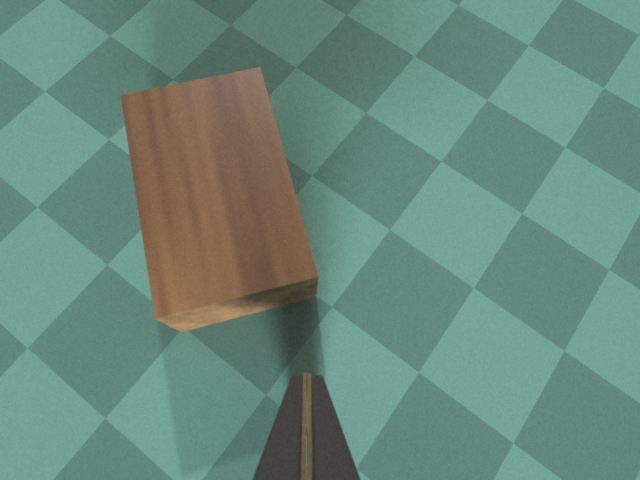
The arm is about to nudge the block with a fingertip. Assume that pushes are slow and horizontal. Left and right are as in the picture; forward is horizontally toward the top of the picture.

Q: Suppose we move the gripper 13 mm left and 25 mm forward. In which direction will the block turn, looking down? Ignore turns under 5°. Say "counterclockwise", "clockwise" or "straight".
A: straight

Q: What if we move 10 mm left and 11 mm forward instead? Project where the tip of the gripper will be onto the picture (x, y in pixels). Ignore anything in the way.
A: [260, 352]

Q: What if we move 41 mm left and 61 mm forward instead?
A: [141, 137]
